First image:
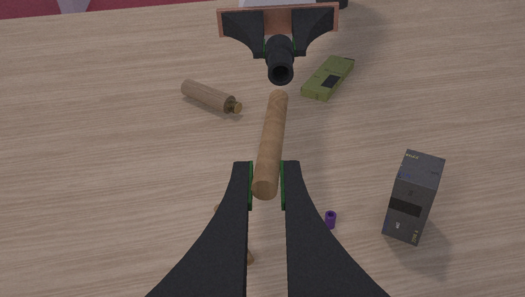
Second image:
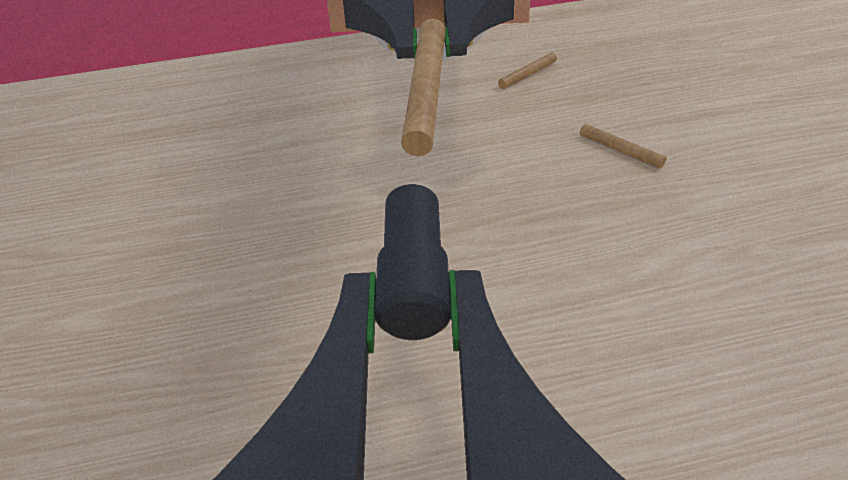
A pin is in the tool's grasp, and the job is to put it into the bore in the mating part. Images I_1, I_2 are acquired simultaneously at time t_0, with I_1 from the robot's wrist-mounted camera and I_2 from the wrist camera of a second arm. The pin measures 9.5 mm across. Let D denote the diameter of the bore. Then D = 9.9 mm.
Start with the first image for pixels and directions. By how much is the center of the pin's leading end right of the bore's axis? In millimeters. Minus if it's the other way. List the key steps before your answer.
Leading end at (278, 97), bore at (280, 74)
Gap along the axis ≈ 26.4 mm
Pushed straight in, it lands at (277, 74)
Its miss has a component of 3.0 px left
Scale that way ≈ 1.83 px/mm
Offset = 3.0 / 1.83 = 1.6 mm
So: -1.6
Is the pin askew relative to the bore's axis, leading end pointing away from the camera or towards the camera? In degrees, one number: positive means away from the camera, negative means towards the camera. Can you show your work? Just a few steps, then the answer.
If it were straight, the pin would be seen about 29° from end-on
It's seen about 29° from end-on
Its tail end leans 29 - 29 = 0°
So: 0
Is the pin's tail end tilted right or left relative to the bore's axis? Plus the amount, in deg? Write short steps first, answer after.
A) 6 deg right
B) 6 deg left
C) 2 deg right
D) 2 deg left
Leading end at (278, 97)
50 mm back along its center line: (268, 159)
If it were straight, that would be at (281, 160)
The difference has a component of 12.5 px left
At about 2.56 px/mm, that's 12.5 / 2.56 = 4.9 mm
Its tail end leans asin(4.9 / 50) = 6° that way, so its leading end points right
So: B
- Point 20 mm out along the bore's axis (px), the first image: (281, 91)
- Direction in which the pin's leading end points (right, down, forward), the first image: [0.12, -0.58, 0.81]
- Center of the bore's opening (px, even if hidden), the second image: (412, 204)
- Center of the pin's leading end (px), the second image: (416, 143)
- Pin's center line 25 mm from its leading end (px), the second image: (423, 96)
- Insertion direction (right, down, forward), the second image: [0.01, 0.71, -0.71]
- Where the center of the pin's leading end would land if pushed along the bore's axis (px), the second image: (418, 203)
